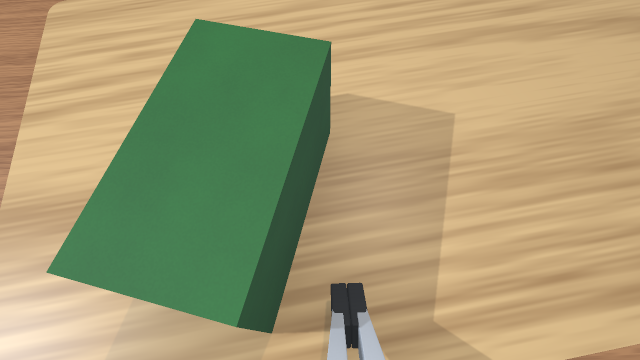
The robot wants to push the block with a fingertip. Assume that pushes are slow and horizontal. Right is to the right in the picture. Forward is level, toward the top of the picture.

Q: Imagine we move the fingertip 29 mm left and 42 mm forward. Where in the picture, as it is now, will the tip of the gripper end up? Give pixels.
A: [282, 200]

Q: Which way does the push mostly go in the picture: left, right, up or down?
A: up

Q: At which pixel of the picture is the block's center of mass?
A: [234, 179]

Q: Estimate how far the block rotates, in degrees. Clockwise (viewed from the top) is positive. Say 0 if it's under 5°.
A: -9

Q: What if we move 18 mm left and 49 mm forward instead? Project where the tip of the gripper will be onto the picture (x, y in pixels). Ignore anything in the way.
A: [305, 186]

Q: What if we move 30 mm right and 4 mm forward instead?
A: [419, 283]
